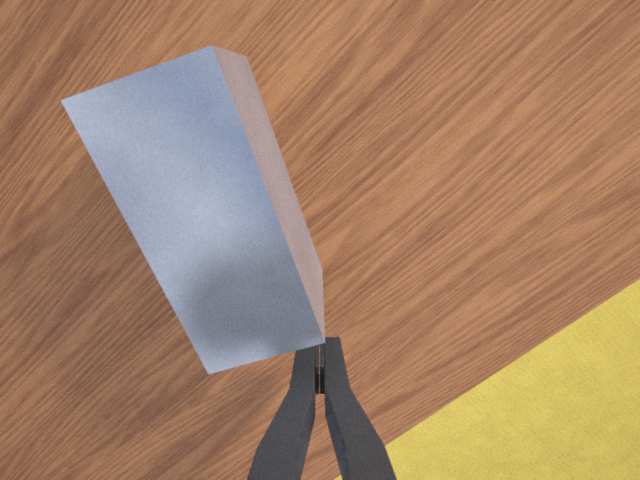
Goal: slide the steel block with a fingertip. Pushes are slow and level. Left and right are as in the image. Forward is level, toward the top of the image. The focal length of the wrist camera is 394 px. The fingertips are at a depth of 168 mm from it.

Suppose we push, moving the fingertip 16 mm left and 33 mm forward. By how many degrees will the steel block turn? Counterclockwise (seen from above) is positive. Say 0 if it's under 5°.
0

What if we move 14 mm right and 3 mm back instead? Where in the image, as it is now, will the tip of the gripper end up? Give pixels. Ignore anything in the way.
(351, 357)

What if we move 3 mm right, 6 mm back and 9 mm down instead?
(324, 349)
